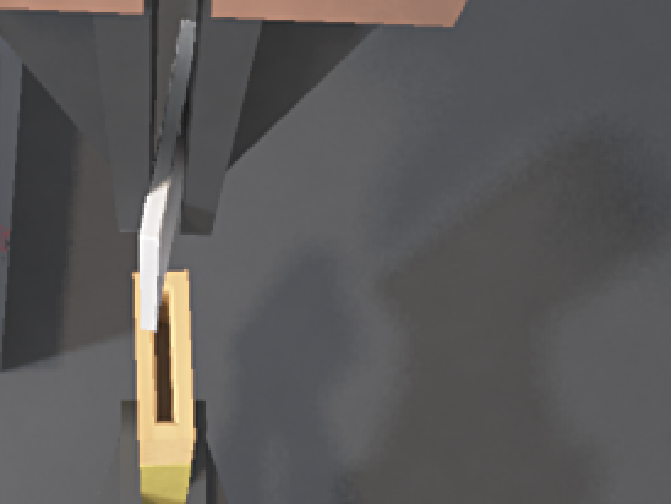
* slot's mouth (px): (163, 353)
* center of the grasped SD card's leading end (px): (163, 248)
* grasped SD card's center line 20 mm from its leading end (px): (167, 182)
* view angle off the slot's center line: 25.3 degrees
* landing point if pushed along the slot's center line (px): (161, 341)
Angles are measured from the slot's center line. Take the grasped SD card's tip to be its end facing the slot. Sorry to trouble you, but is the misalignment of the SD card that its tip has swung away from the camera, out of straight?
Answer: Yes
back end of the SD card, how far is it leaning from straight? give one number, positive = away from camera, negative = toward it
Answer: -9.6°
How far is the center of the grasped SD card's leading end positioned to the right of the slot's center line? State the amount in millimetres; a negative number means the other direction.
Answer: -0.4
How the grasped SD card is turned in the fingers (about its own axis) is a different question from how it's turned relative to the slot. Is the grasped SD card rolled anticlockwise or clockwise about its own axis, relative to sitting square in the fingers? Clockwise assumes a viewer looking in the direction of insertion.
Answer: clockwise
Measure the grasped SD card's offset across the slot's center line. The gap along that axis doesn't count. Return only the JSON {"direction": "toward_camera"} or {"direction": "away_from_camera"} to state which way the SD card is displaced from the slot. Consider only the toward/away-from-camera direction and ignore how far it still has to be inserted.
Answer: {"direction": "away_from_camera"}
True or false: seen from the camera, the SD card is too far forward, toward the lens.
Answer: False
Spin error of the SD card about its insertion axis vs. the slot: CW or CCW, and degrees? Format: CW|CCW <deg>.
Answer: CW 12.6
